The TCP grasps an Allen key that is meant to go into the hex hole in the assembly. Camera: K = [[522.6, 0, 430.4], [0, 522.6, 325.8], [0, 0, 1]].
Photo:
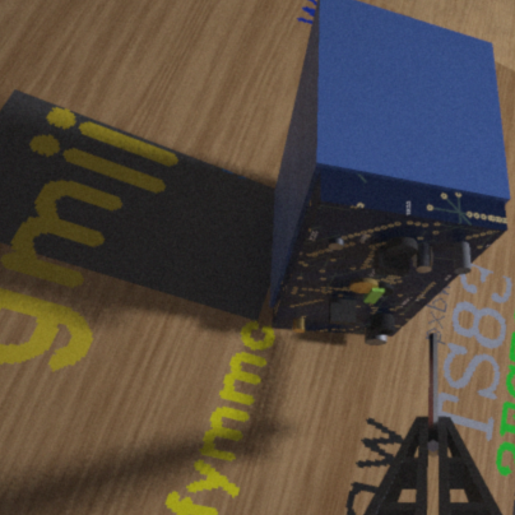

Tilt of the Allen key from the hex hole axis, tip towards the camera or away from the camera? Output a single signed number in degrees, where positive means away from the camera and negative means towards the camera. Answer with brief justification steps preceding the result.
If it were straight, the Allen key would be seen about 73° from end-on
It's seen about 71° from end-on
Its back end leans 73 - 71 = 2° towards the camera, so its tip points away from the camera
Answer: 2
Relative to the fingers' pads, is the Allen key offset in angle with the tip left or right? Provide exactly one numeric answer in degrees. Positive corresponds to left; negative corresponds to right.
0
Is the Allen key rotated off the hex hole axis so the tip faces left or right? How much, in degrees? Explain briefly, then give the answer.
Tip at [433, 333]
30 mm back along its center line: [433, 425]
If it were straight, that would be at [438, 426]
The difference has a component of 5.6 px left
At about 3.23 px/mm, that's 5.6 / 3.23 = 1.7 mm
Its back end leans asin(1.7 / 30) = 3° that way, so its tip points right
Answer: Right, 3 degrees
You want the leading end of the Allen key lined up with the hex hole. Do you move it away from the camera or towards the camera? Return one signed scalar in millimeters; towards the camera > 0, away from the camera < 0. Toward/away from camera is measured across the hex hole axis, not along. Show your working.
Tip at [433, 333], hex hole at [382, 332]
Gap along the axis ≈ 0.2 mm
Pushed straight in, it lands at [433, 333]
Its miss has a component of 3.1 px away from the camera
Scale that way ≈ 0.94 px/mm
Offset = 3.1 / 0.94 = 3.3 mm
Answer: 3.3
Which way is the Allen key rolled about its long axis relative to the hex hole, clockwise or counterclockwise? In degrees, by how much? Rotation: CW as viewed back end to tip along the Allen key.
Unclear from this view: probably between 7 degrees clockwise and 51 degrees counterclockwise. A closer look or another angle would help.
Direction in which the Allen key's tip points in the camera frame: [0.00, -0.94, 0.34]
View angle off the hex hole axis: 72 degrees
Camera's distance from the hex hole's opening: 16.8 cm
